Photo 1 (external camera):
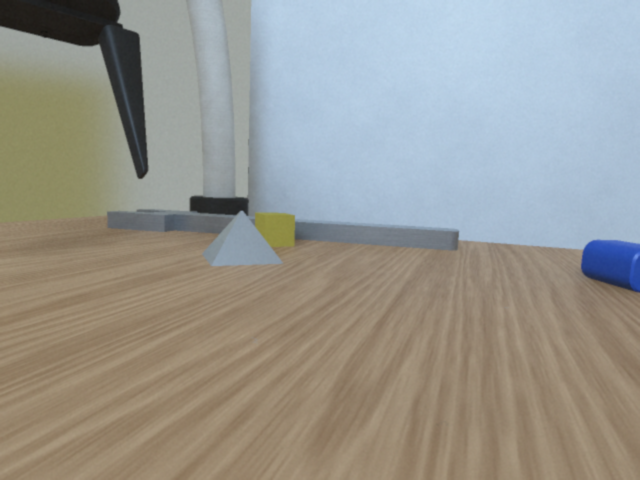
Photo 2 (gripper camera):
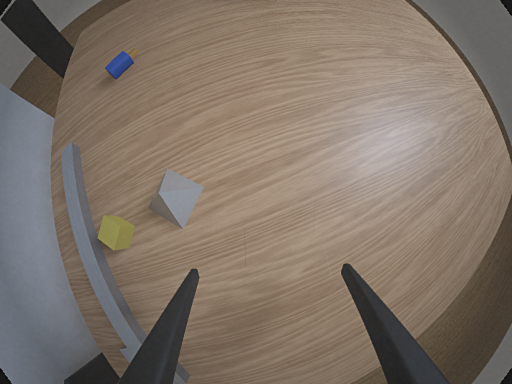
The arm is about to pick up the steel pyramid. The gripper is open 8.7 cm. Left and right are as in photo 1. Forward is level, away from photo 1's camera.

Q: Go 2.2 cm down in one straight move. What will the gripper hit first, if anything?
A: Nothing
